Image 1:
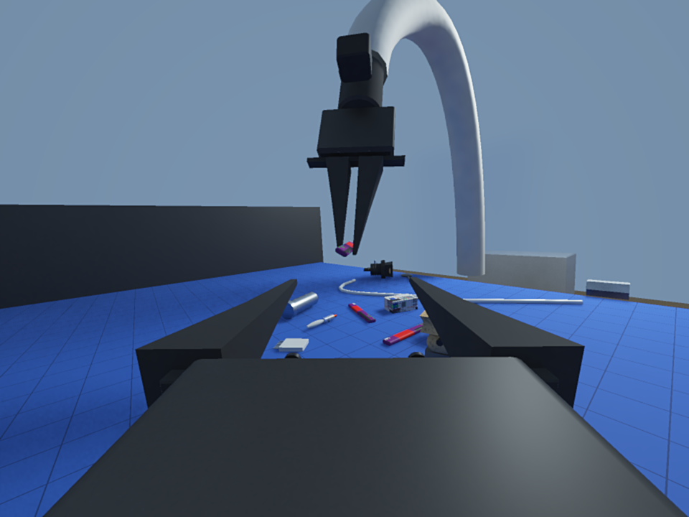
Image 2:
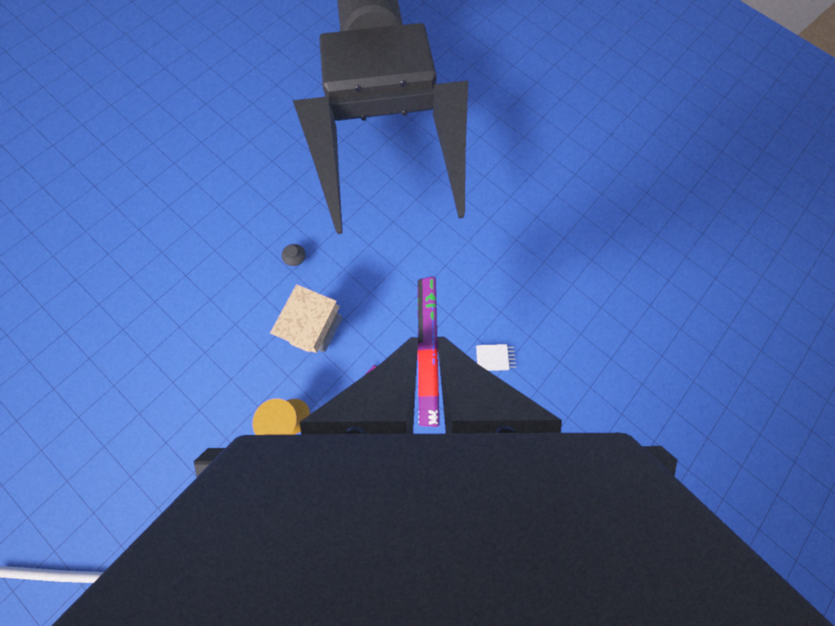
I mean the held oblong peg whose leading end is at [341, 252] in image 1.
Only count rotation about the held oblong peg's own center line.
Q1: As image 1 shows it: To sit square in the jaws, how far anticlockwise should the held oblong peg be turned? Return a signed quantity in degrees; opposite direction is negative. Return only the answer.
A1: 29
